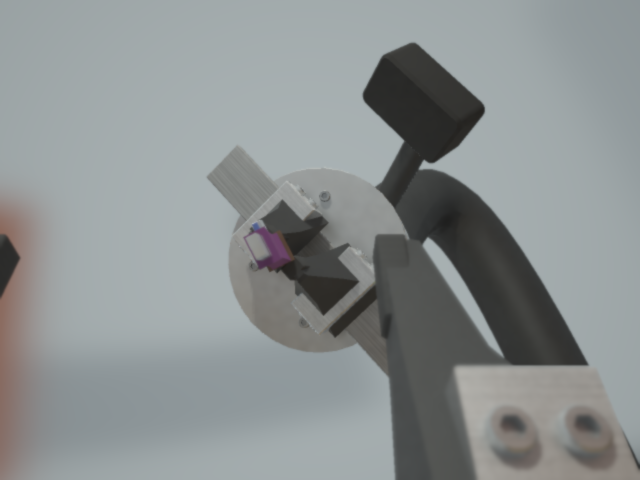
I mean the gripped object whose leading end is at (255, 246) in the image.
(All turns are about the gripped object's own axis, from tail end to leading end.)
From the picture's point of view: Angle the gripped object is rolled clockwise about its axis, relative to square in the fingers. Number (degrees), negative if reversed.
+16
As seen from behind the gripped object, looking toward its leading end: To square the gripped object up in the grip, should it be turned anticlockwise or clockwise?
clockwise
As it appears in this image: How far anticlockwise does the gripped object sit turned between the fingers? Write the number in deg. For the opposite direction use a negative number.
-16
